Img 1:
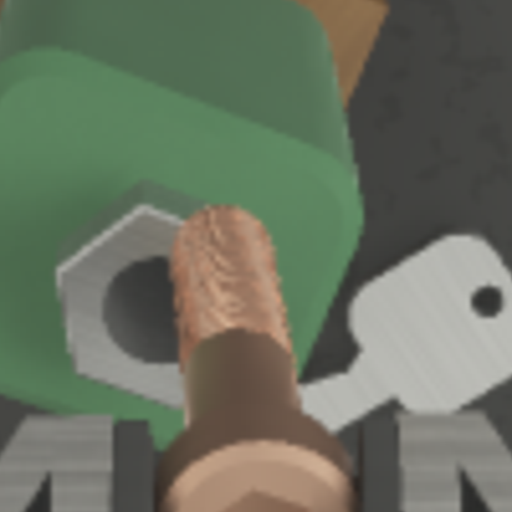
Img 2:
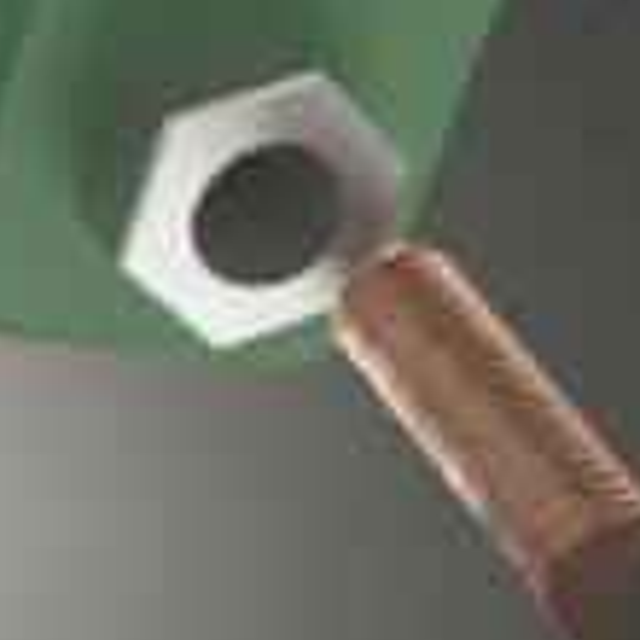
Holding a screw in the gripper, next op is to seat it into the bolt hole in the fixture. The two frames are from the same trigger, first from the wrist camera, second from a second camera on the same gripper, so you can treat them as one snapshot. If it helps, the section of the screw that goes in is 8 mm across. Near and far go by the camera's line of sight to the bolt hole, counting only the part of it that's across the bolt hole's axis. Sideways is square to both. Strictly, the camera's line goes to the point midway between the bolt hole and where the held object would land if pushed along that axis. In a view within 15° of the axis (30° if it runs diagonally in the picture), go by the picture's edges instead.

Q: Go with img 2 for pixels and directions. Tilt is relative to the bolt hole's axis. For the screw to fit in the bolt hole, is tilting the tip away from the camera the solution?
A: Yes
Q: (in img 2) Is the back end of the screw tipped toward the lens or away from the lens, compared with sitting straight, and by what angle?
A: Away from the lens, 2°
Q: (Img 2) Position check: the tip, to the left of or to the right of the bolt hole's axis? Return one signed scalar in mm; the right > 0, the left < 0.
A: +2.6
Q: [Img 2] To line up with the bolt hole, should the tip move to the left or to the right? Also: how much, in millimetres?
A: 2.6 mm left
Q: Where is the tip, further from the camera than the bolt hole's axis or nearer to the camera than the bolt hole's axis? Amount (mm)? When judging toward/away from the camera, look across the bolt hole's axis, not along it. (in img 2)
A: 7.5 mm further
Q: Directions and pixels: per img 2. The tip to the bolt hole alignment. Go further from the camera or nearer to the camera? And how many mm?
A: 7.5 mm nearer
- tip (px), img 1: (221, 251)
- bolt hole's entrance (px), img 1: (160, 311)
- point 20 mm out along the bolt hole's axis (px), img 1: (155, 408)
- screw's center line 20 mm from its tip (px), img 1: (234, 344)
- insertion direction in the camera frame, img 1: [-0.10, -0.41, 0.91]
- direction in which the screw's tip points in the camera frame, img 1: [-0.14, -0.41, 0.90]
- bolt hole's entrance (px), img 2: (268, 217)
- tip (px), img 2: (394, 298)
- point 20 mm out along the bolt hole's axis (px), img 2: (422, 405)
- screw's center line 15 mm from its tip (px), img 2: (511, 445)
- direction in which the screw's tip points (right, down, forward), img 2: [-0.52, -0.61, 0.60]
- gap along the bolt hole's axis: 3.2 mm
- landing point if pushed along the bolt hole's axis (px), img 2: (371, 270)
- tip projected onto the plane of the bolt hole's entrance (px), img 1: (221, 237)
